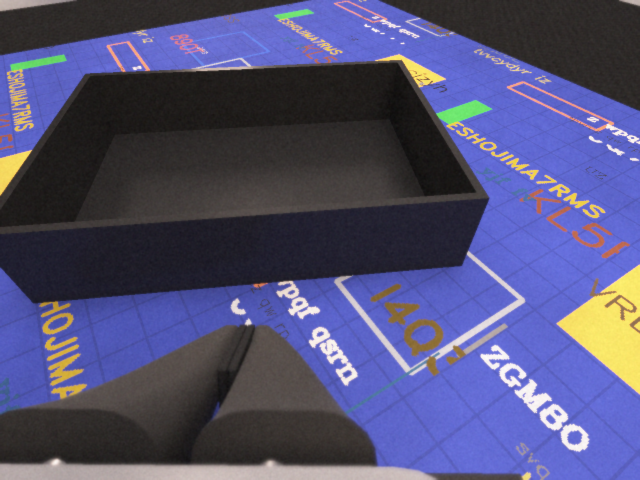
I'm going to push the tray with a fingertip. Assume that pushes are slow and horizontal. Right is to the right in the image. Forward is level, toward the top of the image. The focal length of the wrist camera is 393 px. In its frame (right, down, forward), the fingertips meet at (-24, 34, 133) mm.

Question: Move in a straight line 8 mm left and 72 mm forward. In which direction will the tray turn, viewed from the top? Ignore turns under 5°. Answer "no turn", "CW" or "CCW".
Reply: no turn

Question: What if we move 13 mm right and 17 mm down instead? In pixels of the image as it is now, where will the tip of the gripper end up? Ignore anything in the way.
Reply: (289, 363)

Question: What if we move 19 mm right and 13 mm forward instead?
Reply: (303, 308)

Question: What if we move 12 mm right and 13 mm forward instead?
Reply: (286, 308)

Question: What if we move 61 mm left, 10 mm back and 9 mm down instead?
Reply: (67, 379)

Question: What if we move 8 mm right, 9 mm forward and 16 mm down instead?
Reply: (276, 340)

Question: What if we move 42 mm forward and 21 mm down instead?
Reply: (265, 279)

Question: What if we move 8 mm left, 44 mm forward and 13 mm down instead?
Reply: (247, 265)
